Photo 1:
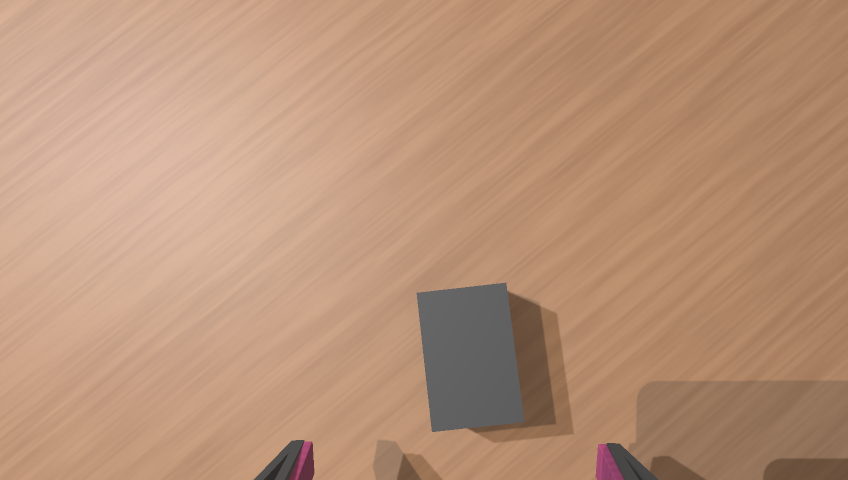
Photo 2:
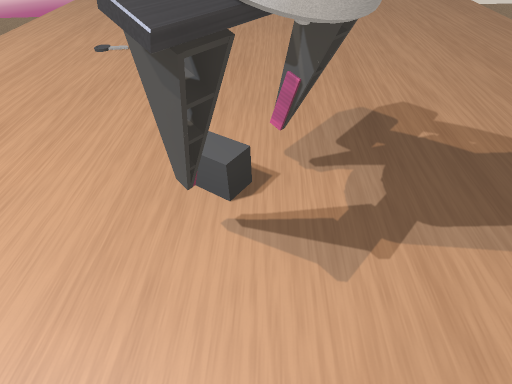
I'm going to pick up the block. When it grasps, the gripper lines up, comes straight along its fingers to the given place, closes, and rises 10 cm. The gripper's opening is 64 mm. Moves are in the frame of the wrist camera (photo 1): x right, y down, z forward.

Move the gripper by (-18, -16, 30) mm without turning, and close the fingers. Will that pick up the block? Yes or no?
No

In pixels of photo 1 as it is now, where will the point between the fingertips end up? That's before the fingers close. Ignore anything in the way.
(383, 359)

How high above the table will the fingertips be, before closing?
8 mm
